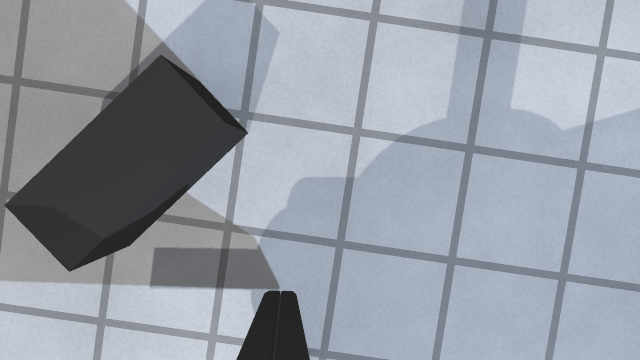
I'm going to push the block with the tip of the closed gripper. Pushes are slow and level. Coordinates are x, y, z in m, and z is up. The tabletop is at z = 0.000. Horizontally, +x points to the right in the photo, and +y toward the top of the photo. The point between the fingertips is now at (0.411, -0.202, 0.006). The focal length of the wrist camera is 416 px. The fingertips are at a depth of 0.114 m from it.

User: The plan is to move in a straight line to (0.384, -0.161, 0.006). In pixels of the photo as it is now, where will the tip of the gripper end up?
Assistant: (180, 150)

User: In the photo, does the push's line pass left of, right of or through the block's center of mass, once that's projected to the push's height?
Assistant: Right of it

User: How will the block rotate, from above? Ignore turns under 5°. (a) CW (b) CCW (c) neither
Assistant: b
